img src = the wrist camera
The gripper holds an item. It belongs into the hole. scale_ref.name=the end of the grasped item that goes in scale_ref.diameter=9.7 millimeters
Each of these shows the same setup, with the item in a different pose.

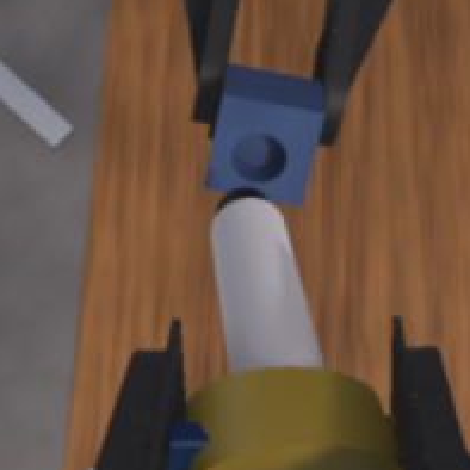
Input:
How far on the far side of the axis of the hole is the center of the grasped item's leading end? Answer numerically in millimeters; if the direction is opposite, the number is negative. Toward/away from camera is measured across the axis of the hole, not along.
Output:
-1
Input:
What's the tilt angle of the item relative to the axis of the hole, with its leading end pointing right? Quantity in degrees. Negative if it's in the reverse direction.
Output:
-9
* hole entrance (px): (259, 158)
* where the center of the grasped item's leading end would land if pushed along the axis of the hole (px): (247, 154)
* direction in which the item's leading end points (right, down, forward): [-0.17, -0.36, 0.92]

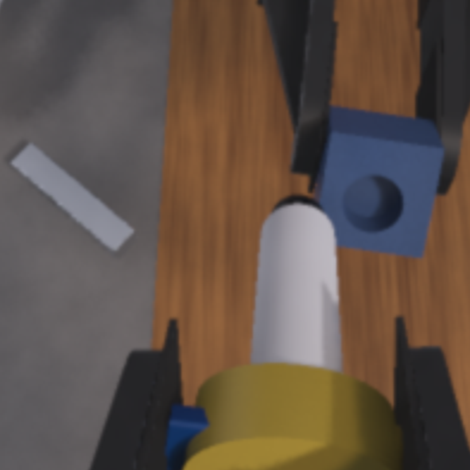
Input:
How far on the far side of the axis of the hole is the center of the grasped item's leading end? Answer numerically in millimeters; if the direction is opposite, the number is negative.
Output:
1
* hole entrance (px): (372, 203)
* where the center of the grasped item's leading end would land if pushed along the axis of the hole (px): (297, 214)
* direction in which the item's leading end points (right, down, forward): [0.00, -0.33, 0.94]

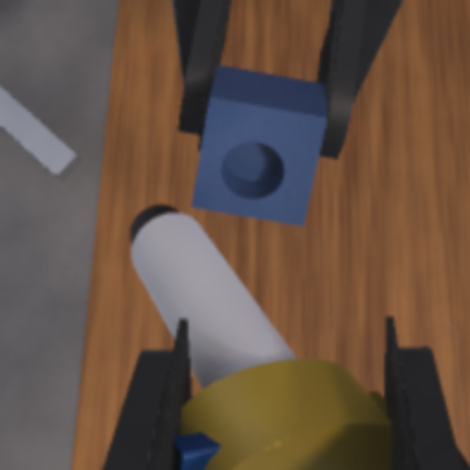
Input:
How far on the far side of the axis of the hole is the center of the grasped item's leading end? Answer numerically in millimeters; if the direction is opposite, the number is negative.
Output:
13
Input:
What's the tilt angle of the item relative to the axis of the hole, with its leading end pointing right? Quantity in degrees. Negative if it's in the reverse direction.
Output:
-25
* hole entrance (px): (252, 170)
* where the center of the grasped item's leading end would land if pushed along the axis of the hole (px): (158, 218)
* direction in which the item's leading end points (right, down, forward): [-0.44, -0.30, 0.85]

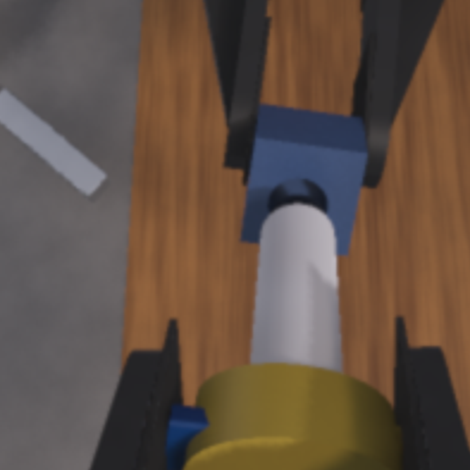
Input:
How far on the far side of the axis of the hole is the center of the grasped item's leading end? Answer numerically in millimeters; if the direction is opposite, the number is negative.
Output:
0
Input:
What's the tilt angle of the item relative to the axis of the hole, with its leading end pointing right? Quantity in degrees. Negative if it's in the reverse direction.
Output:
0
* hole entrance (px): (298, 205)
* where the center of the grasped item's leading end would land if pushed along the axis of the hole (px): (298, 205)
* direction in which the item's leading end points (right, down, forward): [0.00, -0.33, 0.94]

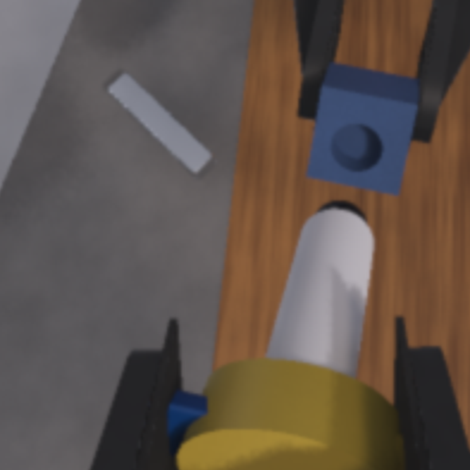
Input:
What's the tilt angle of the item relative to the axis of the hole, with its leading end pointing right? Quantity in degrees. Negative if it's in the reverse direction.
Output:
0
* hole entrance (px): (356, 147)
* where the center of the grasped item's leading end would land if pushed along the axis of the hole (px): (356, 147)
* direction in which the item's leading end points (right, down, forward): [0.14, -0.30, 0.94]

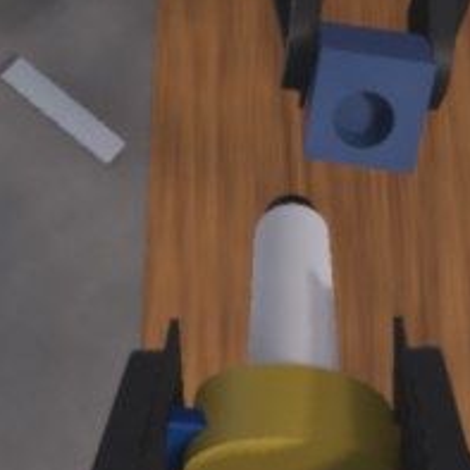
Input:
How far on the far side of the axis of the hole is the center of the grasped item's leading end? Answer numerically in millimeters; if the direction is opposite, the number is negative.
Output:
16
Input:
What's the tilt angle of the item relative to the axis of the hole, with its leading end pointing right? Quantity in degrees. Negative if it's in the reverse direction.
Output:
-1
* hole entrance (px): (363, 120)
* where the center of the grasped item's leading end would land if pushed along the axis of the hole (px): (291, 204)
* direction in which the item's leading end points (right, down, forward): [-0.02, -0.33, 0.94]

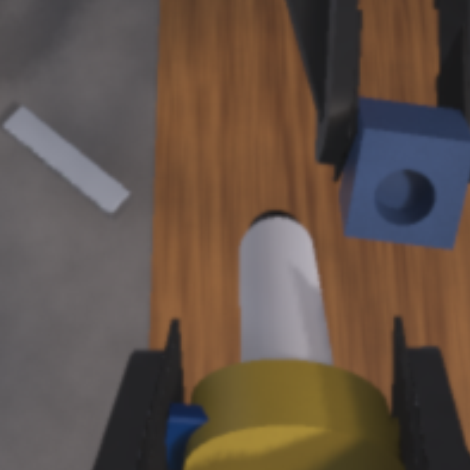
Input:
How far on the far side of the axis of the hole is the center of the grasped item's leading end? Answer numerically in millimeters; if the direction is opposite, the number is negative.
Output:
3
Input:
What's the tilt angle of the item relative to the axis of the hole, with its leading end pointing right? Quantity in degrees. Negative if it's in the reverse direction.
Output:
-3
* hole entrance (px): (404, 197)
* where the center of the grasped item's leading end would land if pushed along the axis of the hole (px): (274, 230)
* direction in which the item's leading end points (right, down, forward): [-0.07, -0.26, 0.96]

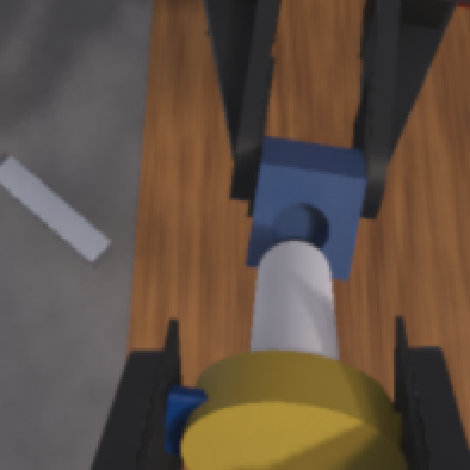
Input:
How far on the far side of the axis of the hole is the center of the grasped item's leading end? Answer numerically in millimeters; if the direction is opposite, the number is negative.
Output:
1
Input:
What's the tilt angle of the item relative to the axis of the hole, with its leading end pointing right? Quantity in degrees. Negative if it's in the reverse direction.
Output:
-1
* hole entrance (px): (300, 230)
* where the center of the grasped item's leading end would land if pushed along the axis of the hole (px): (294, 236)
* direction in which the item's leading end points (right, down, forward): [-0.01, -0.13, 0.99]
